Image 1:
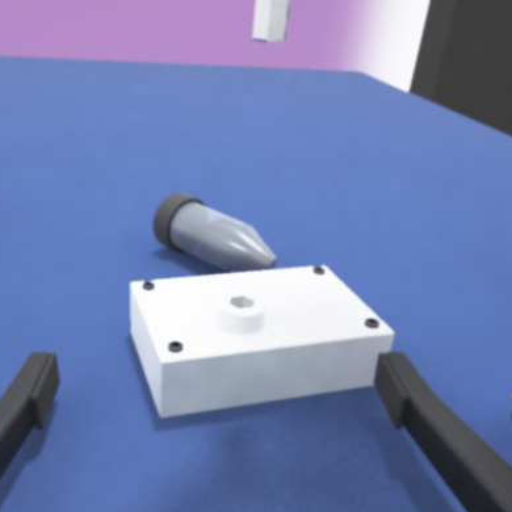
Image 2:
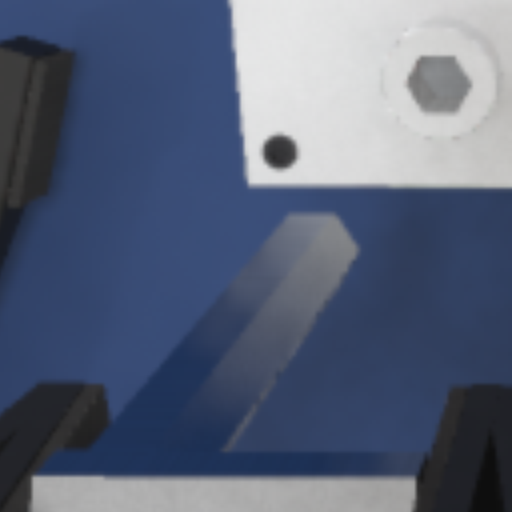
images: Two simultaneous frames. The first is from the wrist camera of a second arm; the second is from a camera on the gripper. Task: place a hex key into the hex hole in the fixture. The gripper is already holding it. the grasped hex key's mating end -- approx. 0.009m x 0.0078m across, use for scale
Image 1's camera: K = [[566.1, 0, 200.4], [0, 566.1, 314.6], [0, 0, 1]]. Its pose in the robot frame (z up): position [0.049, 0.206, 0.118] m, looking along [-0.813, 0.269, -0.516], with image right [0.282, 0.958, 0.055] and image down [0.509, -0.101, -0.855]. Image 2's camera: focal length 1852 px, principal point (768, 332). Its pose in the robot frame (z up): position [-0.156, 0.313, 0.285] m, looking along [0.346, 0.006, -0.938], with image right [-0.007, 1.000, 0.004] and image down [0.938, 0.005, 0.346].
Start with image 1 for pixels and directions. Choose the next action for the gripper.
It's lined up and straight, so push it straight in.
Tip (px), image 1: (269, 40)
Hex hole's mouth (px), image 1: (241, 302)
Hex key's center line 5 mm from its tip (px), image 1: (271, 18)
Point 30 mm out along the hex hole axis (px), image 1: (250, 214)
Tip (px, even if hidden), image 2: (316, 248)
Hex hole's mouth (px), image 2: (438, 84)
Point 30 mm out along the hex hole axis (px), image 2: (399, 137)
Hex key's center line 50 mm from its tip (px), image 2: (167, 445)
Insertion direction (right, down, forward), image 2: [0.00, -0.35, 0.94]
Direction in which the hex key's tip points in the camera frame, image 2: [0.00, -0.34, 0.94]
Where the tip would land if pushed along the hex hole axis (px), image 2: (438, 83)
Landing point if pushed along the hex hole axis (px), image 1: (241, 301)
